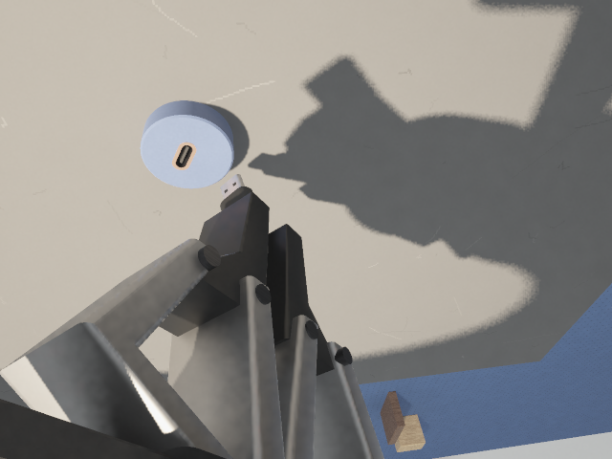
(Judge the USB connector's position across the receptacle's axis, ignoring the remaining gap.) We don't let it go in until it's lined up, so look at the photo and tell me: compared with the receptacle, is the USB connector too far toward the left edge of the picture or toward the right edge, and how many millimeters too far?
Toward the right edge, 14.4 mm

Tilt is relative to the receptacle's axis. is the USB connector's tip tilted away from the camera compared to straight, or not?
no

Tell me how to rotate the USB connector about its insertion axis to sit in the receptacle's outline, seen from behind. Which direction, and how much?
Counterclockwise, 23 degrees

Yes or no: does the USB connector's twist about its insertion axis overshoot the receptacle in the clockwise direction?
Yes

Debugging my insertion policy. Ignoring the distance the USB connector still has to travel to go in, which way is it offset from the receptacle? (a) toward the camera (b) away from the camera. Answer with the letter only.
b

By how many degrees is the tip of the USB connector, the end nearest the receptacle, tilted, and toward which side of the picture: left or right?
13° to the left
